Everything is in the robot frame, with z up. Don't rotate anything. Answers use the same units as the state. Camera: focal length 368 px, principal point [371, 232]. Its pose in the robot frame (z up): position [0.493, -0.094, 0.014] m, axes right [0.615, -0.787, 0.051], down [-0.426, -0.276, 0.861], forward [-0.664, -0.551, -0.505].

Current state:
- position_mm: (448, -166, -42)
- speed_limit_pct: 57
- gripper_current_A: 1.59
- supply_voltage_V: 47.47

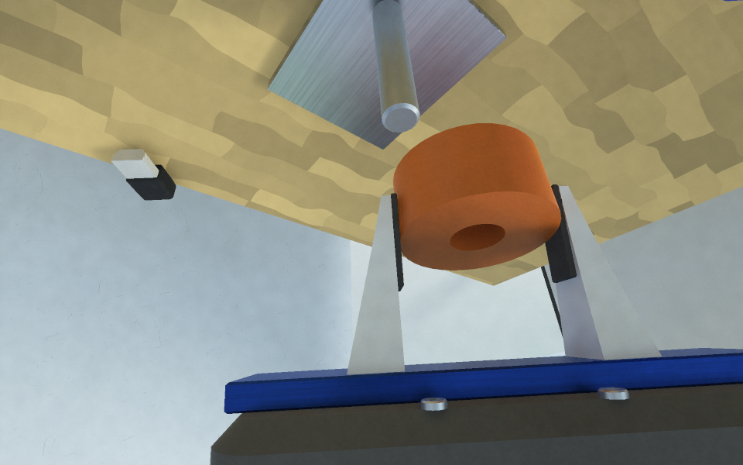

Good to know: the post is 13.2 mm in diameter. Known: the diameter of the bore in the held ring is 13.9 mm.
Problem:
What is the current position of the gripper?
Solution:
(448, -166, -42)
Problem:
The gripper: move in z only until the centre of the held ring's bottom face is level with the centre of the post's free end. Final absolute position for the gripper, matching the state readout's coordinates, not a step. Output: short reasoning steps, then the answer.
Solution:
Now at (448, -166, -42)
Move by (0, 0, -32)
x: 448 + 0 = 448
y: -166 + 0 = -166
z: -42 - 32 = -74
=> (448, -166, -74)
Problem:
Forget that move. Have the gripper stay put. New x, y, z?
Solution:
(448, -166, -42)
